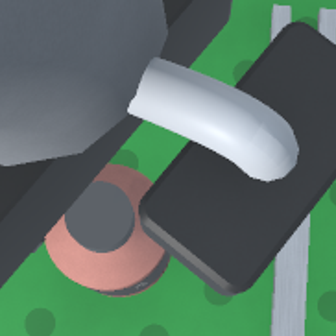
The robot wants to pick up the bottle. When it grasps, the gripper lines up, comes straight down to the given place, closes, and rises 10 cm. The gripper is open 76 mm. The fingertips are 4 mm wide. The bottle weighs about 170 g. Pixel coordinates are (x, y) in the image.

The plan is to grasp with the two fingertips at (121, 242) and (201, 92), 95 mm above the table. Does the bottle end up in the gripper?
No
